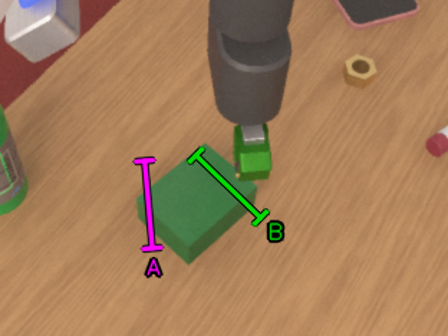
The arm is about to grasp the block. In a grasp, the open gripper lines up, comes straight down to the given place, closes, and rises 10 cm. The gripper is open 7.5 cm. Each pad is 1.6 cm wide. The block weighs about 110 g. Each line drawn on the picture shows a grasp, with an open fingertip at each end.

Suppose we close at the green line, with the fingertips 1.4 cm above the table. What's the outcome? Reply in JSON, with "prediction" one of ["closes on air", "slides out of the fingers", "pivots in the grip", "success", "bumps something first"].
{"prediction": "success"}
